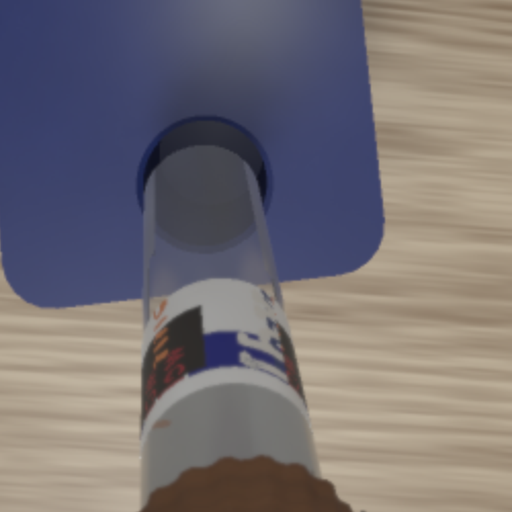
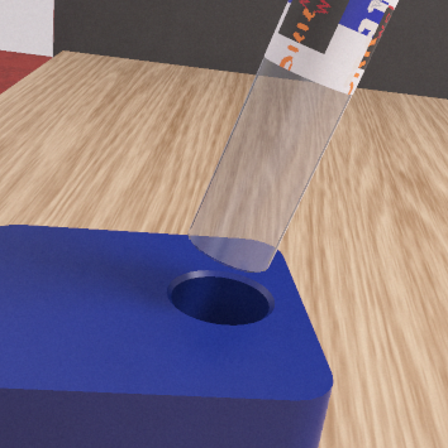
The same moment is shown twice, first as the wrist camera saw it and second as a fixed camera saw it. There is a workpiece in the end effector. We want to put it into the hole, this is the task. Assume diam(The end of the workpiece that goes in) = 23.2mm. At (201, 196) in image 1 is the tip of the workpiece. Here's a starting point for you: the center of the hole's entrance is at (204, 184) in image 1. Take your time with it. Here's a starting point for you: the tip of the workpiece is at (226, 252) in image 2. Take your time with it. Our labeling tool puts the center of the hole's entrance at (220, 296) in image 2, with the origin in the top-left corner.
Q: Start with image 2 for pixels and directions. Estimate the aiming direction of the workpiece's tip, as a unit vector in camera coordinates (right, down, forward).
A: [-0.37, 0.86, 0.34]
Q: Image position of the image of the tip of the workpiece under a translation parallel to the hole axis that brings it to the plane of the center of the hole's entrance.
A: (220, 296)
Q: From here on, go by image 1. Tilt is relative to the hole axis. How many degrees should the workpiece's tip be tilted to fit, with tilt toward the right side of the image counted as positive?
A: 5.1°
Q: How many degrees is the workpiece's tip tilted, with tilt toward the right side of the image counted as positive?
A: -5.1°
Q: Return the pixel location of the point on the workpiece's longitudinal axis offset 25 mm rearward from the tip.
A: (208, 261)
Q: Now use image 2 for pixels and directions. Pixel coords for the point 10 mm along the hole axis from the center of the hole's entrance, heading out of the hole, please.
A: (225, 263)
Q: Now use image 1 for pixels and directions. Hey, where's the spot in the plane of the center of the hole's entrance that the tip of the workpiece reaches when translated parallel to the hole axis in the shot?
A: (204, 183)
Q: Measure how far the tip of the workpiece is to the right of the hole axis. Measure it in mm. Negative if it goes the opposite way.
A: -0.2
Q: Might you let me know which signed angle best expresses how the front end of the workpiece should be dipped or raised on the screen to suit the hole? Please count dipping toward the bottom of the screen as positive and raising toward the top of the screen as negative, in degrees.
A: +16.1°
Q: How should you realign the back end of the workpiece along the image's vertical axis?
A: Tilt it up
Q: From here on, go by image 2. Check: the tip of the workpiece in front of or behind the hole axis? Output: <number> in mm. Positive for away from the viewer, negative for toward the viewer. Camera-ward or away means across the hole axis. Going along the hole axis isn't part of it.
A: -0.2
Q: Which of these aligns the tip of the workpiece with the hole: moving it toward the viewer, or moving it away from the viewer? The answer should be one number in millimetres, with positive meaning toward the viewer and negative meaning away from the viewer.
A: -0.2
